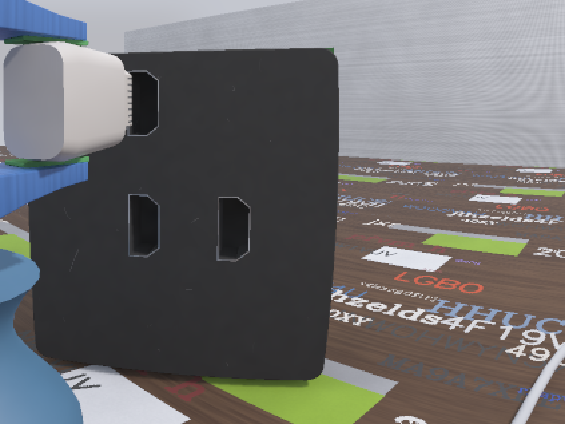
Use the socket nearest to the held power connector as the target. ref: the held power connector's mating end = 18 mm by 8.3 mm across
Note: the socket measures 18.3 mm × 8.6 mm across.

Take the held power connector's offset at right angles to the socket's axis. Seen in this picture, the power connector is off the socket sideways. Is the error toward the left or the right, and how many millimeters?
Toward the left, 3.0 mm

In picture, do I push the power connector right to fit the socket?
Yes

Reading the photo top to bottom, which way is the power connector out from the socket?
Toward the top

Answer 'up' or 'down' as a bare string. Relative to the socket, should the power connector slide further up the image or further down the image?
down

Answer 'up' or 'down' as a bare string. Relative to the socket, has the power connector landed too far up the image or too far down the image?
up
